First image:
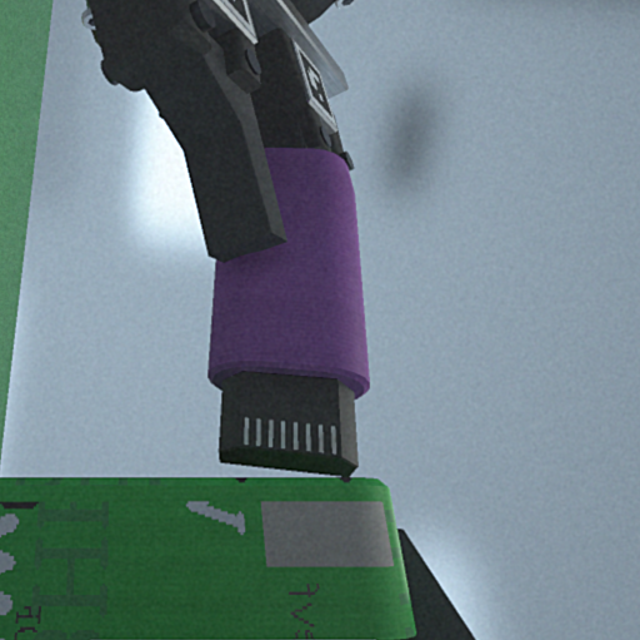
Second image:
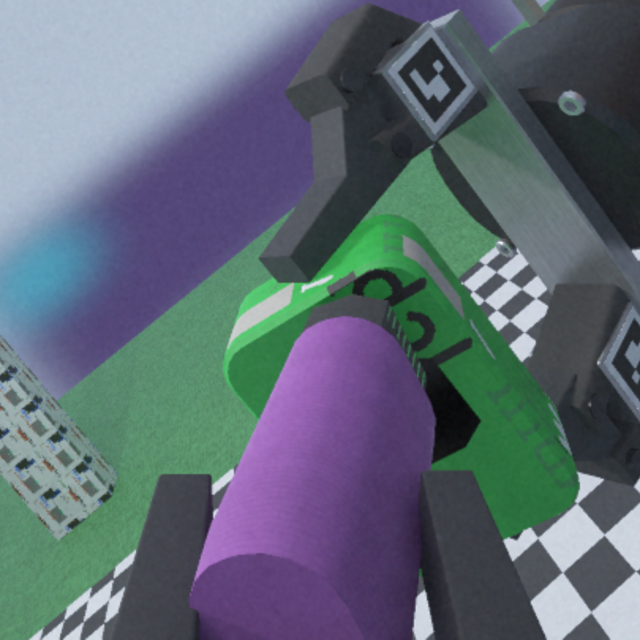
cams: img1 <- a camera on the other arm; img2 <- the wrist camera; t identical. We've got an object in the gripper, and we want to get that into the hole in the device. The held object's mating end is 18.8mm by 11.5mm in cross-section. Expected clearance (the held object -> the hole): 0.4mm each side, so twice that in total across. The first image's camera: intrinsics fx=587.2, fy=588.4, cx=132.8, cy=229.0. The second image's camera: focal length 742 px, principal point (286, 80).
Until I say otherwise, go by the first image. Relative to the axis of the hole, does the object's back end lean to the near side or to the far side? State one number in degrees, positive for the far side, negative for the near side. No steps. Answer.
6

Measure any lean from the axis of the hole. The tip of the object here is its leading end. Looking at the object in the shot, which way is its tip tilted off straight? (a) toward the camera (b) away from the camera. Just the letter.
a

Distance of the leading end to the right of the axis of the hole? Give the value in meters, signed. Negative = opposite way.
0.0145

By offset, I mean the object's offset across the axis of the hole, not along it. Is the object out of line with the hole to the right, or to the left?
right

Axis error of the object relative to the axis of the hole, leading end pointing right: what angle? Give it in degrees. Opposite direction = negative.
-7

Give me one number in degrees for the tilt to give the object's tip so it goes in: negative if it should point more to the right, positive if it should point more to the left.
-7°

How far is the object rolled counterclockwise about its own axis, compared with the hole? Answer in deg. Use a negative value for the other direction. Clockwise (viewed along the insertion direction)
-9
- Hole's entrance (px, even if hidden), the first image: (181, 484)
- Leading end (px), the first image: (286, 462)
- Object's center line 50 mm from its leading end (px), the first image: (285, 177)
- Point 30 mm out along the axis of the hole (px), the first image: (174, 282)
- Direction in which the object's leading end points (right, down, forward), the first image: [-0.13, 0.84, -0.53]
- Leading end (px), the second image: (373, 349)
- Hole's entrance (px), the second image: (424, 407)
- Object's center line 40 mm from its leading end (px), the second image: (315, 564)
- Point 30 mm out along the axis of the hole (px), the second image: (438, 578)
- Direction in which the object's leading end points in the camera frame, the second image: [0.26, -0.21, 0.94]
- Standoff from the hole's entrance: 0.0028 m
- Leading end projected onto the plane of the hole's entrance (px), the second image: (373, 338)
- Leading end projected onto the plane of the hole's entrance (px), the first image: (288, 484)
